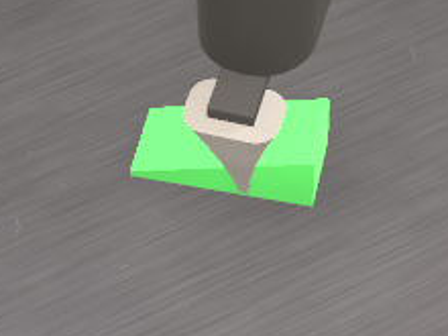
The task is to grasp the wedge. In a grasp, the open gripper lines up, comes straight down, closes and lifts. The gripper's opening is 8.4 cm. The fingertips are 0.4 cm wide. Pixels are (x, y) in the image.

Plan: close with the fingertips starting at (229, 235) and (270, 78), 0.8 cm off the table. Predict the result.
It's held firmly, and lifts cleanly.
